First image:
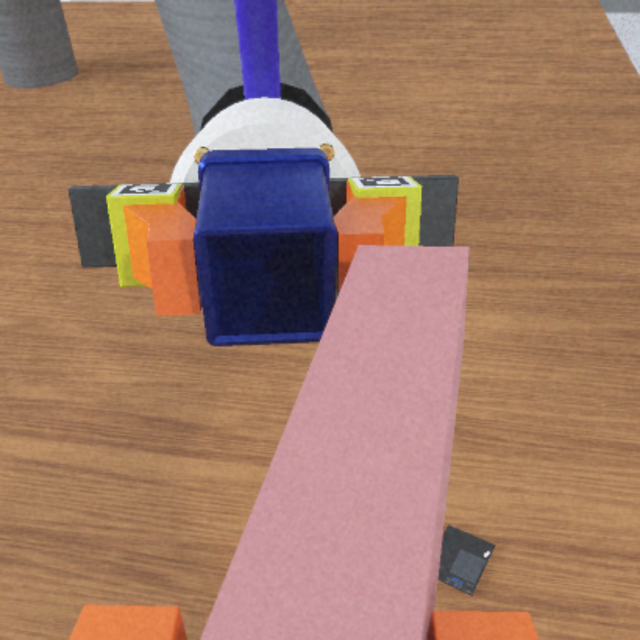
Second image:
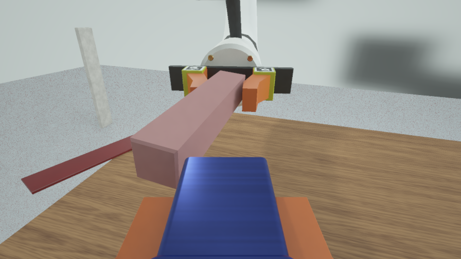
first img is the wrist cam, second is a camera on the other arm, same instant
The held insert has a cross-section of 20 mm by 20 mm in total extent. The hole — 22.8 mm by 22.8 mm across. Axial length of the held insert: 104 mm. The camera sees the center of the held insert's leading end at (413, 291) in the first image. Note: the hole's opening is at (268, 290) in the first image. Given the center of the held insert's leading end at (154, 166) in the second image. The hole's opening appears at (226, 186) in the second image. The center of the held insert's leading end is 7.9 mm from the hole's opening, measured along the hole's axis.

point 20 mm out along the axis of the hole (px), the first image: (269, 347)
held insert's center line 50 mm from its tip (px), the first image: (369, 477)
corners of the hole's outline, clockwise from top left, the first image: (205, 240), (324, 236), (323, 334), (217, 338)
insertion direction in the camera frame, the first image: [-0.06, -0.63, 0.77]
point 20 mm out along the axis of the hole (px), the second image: (226, 153)
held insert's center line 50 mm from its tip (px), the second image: (205, 113)
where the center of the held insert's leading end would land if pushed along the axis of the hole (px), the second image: (147, 180)
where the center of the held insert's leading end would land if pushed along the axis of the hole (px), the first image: (406, 271)

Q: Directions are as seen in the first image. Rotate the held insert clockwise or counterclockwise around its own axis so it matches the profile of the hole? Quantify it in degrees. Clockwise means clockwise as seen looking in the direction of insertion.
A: clockwise, 5°

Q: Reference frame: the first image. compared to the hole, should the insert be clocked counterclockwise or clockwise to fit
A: clockwise

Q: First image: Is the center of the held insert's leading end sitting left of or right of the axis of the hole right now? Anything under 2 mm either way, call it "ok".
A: right

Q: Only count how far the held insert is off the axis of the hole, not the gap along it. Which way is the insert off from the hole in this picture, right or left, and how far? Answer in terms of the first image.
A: Right, 28 mm

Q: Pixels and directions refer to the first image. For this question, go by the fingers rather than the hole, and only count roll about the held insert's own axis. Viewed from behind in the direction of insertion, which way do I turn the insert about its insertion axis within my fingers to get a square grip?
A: Clockwise

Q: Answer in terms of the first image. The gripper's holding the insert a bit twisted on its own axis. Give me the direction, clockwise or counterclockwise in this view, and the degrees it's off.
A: Counterclockwise, 5°

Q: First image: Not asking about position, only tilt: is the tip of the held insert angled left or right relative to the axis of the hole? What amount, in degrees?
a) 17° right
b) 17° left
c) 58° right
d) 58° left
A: a

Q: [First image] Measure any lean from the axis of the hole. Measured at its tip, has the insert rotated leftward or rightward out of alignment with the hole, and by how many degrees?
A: Rightward, 17°

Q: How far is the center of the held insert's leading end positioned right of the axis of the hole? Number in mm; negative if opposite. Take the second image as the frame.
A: -28

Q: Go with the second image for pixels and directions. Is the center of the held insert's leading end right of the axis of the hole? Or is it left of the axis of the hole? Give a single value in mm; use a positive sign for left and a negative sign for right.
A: 28
